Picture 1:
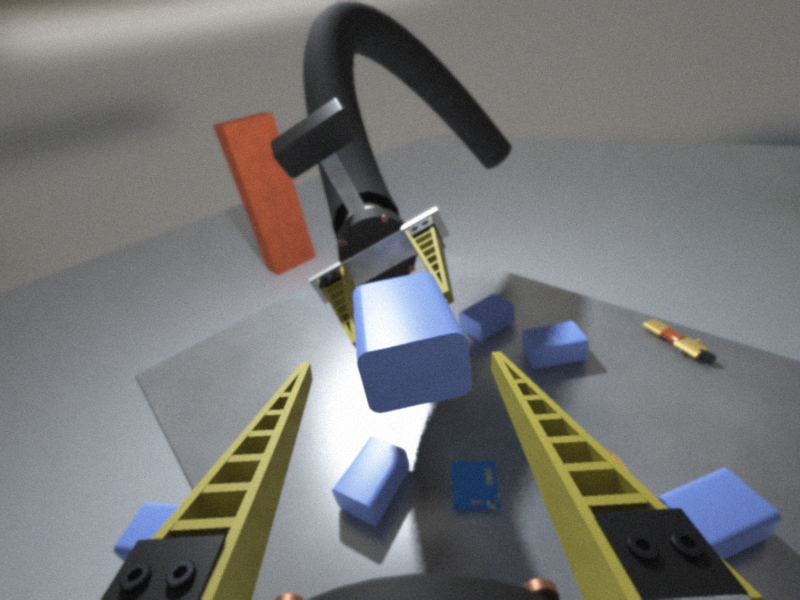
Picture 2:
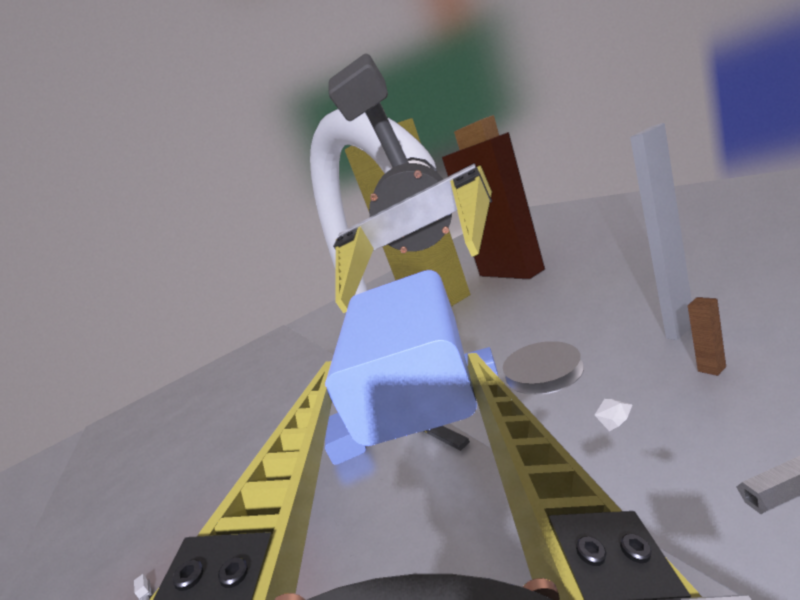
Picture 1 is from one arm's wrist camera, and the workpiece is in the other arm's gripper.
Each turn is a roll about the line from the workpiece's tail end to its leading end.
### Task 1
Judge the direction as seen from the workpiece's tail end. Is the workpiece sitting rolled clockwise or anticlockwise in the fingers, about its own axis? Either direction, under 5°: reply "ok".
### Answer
Anticlockwise

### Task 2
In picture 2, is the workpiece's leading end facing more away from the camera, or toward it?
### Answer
Away

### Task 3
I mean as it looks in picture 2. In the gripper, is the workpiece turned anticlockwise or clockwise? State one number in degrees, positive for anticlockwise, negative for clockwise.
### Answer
17.7
